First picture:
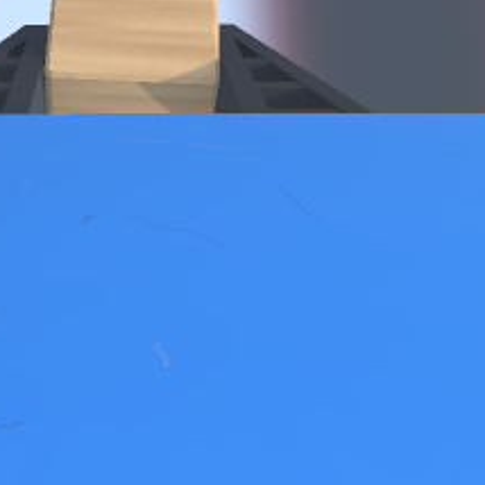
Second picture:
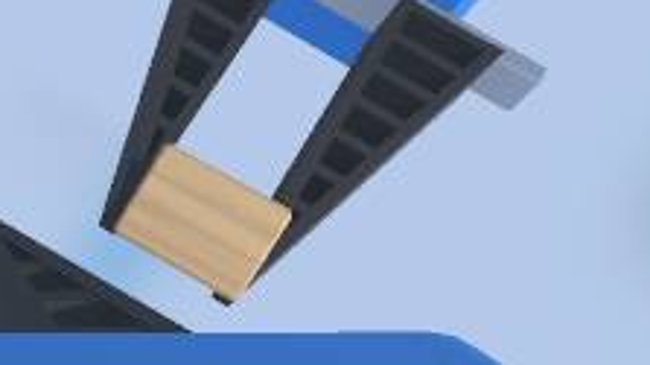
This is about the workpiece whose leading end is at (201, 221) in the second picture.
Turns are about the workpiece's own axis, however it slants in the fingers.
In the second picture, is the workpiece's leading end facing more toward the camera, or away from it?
Toward
